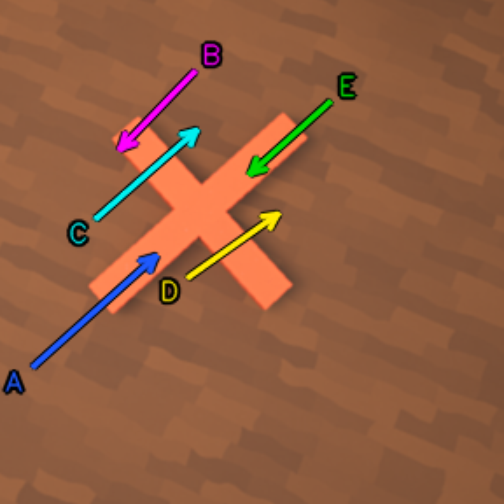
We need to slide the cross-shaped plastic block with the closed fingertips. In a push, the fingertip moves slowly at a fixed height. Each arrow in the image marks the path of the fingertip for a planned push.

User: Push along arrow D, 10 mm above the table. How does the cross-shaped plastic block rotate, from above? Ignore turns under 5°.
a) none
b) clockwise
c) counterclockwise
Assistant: c
